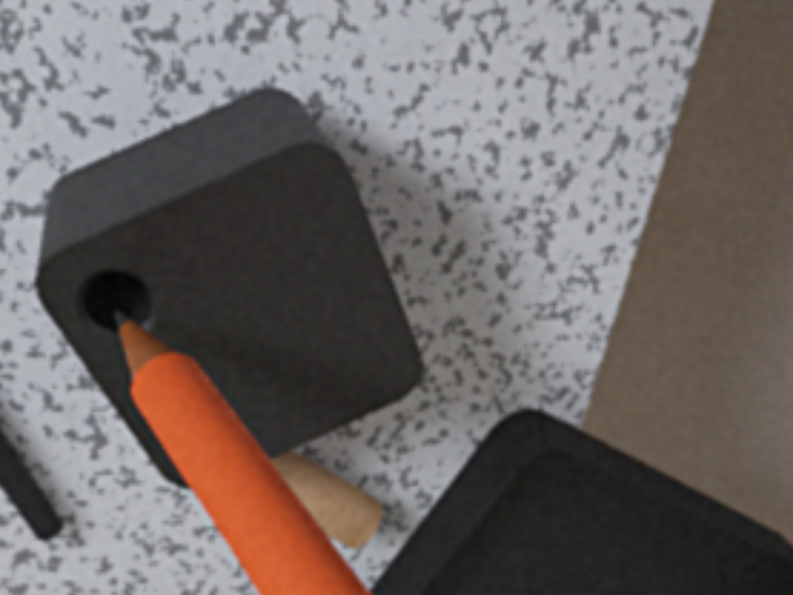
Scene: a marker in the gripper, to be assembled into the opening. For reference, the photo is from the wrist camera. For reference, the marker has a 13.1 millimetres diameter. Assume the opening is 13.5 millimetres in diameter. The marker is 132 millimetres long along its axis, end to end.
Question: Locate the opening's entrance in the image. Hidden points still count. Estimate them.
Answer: [118, 305]
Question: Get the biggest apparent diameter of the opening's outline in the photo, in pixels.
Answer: 70
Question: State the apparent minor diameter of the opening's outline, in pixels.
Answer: 60
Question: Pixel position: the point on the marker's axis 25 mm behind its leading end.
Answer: [164, 380]
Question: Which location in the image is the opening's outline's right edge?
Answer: [153, 306]
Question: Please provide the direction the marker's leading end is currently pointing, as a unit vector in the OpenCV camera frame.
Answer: [-0.55, -0.59, 0.59]
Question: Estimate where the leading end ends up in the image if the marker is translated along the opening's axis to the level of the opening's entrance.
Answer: [118, 304]
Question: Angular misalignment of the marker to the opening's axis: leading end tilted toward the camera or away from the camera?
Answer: Toward
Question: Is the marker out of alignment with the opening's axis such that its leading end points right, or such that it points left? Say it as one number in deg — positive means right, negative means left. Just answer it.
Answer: -18
